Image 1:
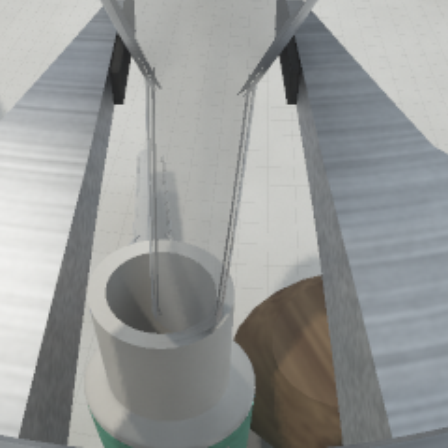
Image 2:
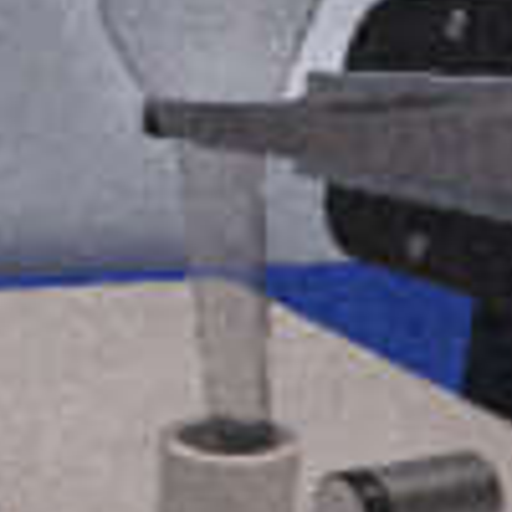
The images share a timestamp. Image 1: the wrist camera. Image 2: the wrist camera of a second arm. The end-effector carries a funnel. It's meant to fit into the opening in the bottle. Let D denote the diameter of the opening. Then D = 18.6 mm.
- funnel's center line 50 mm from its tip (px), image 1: (202, 61)

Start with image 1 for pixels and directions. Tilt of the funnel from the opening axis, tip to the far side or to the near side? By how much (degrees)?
near side, 6 degrees

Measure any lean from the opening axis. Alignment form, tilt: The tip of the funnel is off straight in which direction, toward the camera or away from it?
The tip is off straight by 6° toward the camera.
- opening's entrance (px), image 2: (229, 437)
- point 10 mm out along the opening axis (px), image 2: (232, 383)
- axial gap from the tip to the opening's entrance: 1.0 mm

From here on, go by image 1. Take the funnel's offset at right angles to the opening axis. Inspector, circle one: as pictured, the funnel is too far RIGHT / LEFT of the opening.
Right

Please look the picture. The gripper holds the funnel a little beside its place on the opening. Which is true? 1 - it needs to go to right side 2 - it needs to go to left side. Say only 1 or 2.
2
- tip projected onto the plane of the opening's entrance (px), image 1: (187, 311)
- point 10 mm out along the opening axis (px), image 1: (158, 259)

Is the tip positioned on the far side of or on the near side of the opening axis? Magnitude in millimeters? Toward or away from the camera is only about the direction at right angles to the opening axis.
near side, 4.8 mm

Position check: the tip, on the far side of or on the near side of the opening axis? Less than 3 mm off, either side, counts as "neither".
near side
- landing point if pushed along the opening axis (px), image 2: (239, 426)
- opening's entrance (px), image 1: (160, 291)

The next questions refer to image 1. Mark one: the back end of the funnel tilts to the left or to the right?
right

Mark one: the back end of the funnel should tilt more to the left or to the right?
left
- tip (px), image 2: (239, 421)
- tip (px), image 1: (187, 308)
